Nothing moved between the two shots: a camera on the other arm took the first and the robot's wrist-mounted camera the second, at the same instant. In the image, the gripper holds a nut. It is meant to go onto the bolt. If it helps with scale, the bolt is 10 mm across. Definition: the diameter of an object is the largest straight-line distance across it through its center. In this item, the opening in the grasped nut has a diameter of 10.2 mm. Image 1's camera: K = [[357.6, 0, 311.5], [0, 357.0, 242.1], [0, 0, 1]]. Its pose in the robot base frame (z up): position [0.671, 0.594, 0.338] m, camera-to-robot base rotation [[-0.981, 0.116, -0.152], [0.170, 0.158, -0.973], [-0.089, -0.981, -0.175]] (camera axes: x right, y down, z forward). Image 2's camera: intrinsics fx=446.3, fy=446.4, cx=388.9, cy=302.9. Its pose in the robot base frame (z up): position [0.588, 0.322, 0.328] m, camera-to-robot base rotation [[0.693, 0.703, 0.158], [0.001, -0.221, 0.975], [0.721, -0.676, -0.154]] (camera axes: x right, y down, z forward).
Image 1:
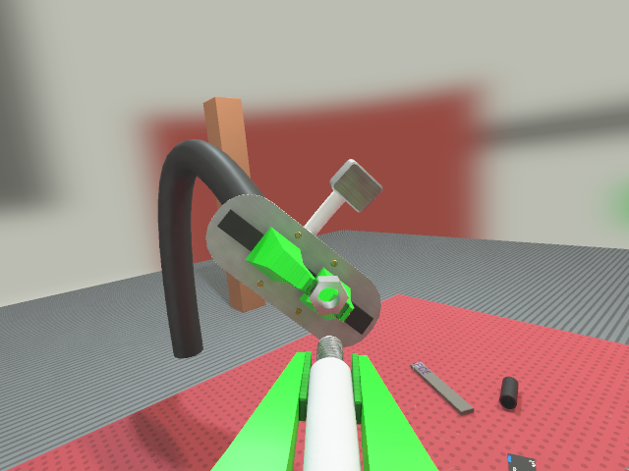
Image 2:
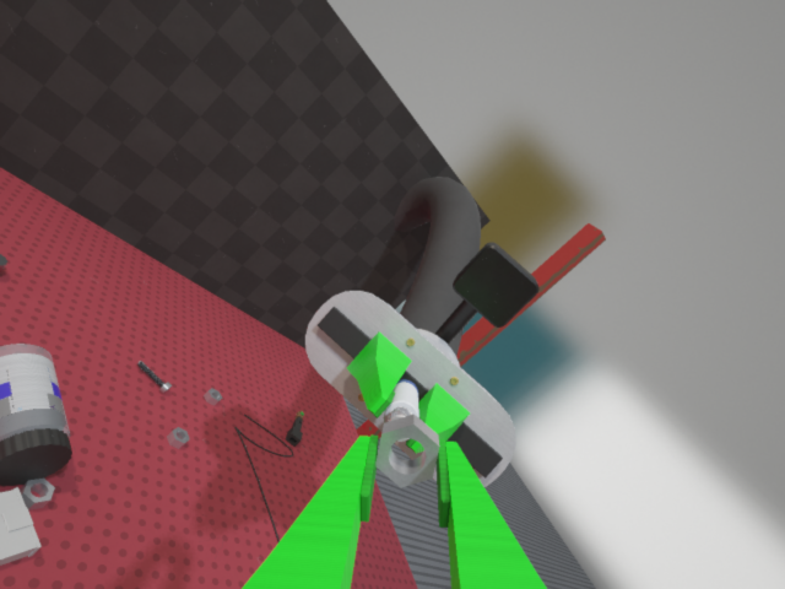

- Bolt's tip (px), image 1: [329, 346]
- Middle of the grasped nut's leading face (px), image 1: [329, 298]
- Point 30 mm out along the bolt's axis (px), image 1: [328, 308]
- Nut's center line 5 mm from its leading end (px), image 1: [328, 294]
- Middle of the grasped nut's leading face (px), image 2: [407, 443]
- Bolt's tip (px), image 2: [400, 428]
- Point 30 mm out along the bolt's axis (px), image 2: [396, 454]
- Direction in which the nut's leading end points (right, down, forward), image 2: [0.06, -0.10, 0.99]
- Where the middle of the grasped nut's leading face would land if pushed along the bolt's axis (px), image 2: [408, 419]
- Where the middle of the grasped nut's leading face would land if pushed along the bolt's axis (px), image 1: [329, 335]
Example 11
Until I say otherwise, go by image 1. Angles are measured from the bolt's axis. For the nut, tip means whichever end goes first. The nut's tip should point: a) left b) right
a
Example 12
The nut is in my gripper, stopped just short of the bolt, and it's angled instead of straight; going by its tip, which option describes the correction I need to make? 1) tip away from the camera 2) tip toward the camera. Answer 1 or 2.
1
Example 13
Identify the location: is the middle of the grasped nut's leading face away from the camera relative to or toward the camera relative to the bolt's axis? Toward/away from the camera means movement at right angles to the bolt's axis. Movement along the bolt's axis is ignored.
Toward
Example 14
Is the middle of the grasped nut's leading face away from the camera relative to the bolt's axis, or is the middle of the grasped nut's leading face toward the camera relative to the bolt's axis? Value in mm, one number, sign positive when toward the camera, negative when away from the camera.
5
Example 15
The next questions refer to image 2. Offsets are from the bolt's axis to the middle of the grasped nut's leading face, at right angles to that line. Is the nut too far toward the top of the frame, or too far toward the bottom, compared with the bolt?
Too far toward the top
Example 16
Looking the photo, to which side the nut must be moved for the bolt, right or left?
Left
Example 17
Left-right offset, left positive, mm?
-3 mm
